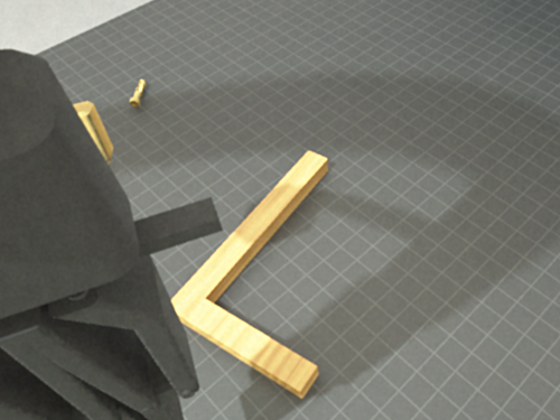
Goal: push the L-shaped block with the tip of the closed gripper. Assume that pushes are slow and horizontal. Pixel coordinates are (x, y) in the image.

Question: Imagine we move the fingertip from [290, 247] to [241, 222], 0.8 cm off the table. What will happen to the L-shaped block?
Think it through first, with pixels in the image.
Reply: In the image, it goes mostly left.
The center of mass is at [254, 267].
The push's line passes above the center of mass.
Pushing left, above the center of mass, turns it counterclockwise.
Answer: It slides, and turns counterclockwise by about 20° (seen from above).
